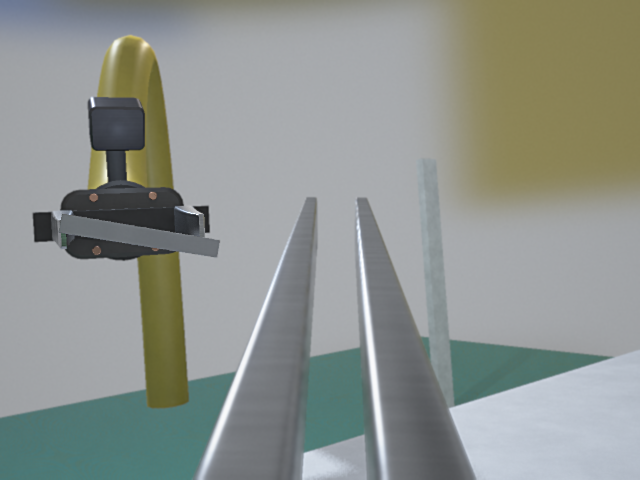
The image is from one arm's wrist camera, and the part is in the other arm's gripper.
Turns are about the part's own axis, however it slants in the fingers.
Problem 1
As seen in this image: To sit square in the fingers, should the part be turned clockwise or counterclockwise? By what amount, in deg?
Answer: 13 deg counterclockwise
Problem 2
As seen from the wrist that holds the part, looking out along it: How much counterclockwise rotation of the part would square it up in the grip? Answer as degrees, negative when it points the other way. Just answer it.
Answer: -13
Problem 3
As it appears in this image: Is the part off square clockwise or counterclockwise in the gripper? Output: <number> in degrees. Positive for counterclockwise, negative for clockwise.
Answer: -13
